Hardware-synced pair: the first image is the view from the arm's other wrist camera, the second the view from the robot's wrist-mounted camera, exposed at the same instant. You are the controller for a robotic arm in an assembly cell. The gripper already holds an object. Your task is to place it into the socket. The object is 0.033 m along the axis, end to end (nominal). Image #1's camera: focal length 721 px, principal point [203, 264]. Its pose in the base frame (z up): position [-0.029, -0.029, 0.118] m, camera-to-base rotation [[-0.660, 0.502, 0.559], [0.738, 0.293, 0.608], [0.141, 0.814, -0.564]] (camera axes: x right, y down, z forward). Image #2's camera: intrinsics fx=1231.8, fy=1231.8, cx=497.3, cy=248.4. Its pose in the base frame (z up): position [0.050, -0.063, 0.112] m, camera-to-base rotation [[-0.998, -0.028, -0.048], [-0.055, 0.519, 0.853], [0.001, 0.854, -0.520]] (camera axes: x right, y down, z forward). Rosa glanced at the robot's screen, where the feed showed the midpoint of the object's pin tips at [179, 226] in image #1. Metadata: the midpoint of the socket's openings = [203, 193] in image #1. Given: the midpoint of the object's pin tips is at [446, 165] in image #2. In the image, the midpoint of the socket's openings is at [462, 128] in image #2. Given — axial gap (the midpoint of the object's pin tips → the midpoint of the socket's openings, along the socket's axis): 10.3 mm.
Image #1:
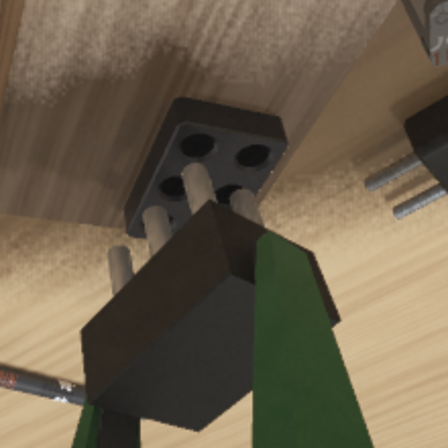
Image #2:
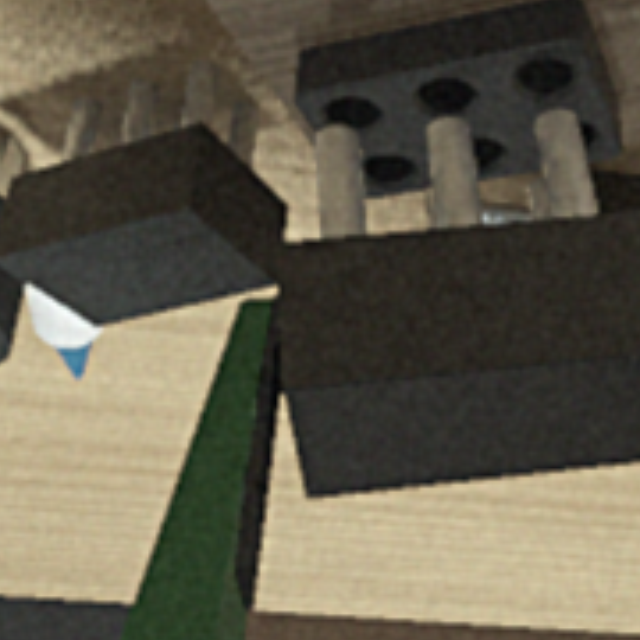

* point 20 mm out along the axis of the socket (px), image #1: [218, 271]
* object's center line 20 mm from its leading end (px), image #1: [198, 303]
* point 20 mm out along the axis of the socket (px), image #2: [460, 270]
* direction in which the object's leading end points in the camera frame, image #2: [-0.14, -0.82, 0.55]
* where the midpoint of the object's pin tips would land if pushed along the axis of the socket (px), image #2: [448, 93]
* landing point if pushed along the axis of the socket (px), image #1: [172, 186]

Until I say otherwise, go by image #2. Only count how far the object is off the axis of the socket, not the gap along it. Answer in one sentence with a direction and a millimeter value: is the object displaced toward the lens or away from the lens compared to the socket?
It is displaced 7 mm toward the lens.

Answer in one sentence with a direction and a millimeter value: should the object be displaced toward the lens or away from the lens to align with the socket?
It should be displaced 7 mm away from the lens.

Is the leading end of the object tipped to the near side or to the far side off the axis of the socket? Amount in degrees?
far side, 2.6 deg

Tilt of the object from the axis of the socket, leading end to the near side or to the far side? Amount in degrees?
far side, 2.6 deg

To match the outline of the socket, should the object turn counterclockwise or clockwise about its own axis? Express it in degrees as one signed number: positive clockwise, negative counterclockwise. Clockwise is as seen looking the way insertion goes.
-19.7

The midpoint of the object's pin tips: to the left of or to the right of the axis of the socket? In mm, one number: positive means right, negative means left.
-2

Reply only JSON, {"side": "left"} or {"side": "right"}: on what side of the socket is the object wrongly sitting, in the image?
{"side": "left"}

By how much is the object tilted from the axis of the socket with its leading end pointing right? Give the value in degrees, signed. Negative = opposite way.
-7.7

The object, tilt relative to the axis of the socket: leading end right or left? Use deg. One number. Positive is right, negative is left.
-7.7
